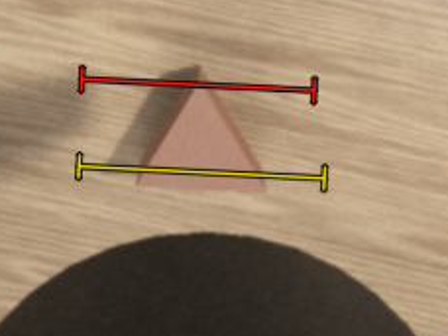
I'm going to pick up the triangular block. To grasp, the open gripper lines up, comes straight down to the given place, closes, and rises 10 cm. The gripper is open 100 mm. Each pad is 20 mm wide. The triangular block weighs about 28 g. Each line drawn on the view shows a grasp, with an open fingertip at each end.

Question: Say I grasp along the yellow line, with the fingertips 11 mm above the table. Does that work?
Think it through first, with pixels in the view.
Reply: Open fingertips: [79, 166] and [324, 178]
Way in: clear.
The fingers overlap it by 18 mm from their tips.
Width at the pads: 50 mm
Once gripped, the pads press on it head-on.
Weight: about 28 g
Center of mass: [200, 141], 12 mm horizontally from the middle of where it's gripped
The pads can hold that.
Answer: Yes.
